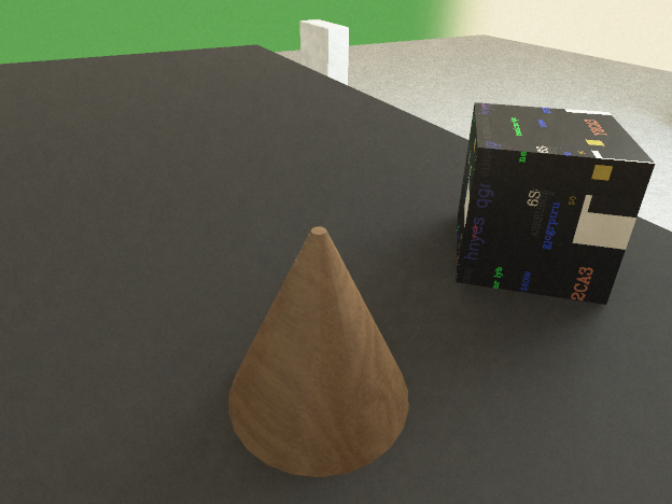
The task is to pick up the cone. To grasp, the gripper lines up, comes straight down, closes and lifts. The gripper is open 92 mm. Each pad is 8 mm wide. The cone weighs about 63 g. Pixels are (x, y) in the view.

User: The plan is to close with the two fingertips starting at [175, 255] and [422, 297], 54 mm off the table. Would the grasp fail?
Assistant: No
